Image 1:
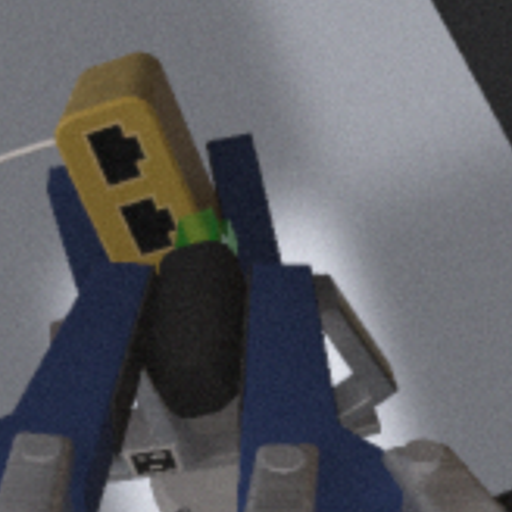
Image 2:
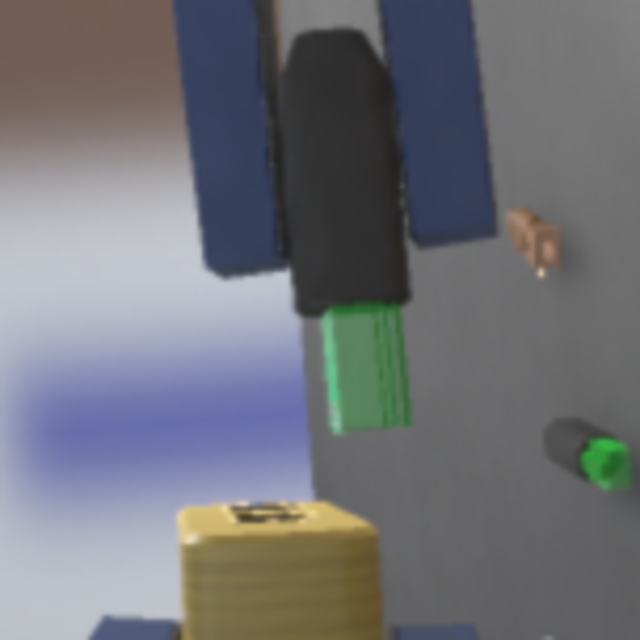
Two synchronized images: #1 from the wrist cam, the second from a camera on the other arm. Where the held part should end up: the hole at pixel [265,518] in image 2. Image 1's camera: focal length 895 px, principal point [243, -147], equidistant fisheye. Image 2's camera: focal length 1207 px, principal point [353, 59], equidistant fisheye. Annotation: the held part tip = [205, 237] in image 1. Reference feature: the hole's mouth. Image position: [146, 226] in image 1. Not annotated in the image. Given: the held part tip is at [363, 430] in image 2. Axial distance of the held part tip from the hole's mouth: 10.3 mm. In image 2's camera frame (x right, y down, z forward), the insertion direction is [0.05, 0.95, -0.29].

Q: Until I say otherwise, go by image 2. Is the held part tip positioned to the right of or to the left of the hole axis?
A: Right
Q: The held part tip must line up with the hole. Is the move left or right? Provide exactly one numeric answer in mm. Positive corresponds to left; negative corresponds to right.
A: 12.4
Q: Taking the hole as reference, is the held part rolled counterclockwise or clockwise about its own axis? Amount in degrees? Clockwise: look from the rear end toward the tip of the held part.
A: Clockwise, 2°
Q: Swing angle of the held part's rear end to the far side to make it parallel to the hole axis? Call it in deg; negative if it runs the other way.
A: -1
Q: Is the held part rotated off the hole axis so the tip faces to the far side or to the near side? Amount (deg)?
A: Near side, 1°
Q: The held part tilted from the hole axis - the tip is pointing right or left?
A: Right
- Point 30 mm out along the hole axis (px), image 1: [137, 303]
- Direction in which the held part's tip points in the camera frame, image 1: [0.00, -0.05, 1.00]
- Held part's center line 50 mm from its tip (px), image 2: [328, 41]
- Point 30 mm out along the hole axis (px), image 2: [254, 275]
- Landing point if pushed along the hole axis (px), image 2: [368, 513]
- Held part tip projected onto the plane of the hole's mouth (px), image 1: [205, 213]
